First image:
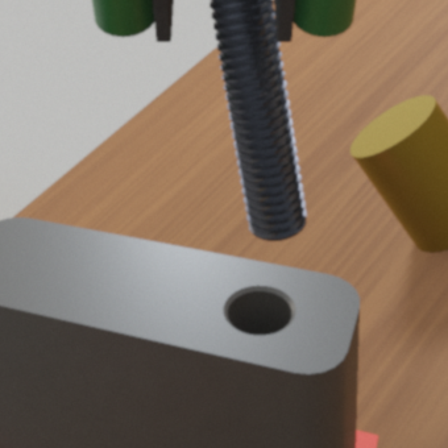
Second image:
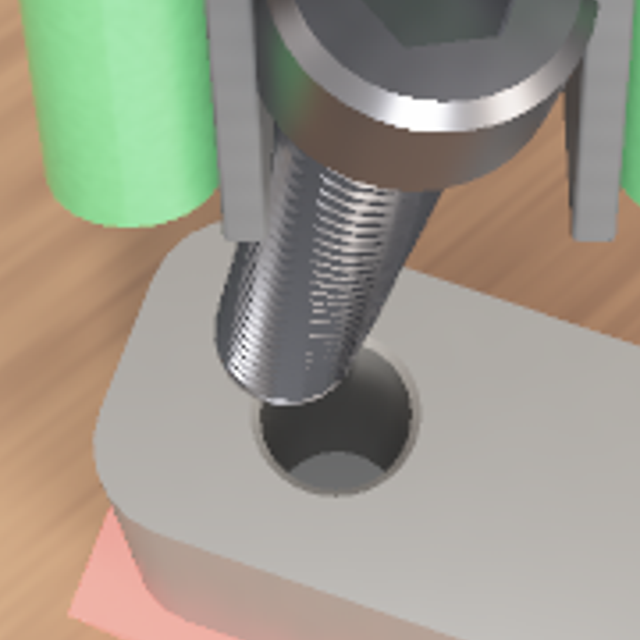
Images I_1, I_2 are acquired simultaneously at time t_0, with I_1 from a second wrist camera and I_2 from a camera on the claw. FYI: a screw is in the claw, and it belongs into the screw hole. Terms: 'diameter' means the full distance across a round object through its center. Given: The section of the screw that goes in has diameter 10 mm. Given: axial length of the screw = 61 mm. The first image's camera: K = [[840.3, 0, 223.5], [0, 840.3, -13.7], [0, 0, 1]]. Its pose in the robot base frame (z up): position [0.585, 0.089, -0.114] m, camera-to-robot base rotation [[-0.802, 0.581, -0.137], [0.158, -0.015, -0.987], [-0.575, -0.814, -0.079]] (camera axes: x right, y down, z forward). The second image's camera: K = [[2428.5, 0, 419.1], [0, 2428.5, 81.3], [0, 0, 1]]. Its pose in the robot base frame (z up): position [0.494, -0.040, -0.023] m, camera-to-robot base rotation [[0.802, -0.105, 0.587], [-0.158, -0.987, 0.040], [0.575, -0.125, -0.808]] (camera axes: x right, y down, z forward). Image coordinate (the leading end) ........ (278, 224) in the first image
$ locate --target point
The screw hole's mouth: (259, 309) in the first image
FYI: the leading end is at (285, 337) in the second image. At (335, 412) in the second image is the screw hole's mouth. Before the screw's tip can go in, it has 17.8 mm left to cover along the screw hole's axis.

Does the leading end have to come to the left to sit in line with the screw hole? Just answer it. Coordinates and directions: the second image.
No
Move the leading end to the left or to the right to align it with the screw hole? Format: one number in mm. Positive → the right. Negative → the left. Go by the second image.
3.4
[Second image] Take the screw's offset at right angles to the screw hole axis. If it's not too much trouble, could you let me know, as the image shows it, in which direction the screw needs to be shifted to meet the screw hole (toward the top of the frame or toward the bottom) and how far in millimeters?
Toward the bottom of the frame, 0.7 mm
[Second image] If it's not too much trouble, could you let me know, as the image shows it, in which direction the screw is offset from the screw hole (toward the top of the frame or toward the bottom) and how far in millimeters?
Toward the top of the frame, 0.7 mm
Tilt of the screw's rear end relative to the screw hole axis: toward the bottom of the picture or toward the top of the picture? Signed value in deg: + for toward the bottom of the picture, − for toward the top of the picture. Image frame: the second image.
0
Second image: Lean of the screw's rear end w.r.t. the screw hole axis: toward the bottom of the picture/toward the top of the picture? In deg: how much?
0°
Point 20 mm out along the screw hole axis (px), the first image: (257, 211)
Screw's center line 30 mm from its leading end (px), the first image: (251, 62)
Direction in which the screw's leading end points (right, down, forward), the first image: [0.16, 0.93, 0.32]
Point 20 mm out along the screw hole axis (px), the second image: (335, 337)
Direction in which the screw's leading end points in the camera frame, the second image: [-0.16, 0.37, 0.91]
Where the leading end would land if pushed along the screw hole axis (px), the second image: (290, 403)
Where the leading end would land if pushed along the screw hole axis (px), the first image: (279, 311)
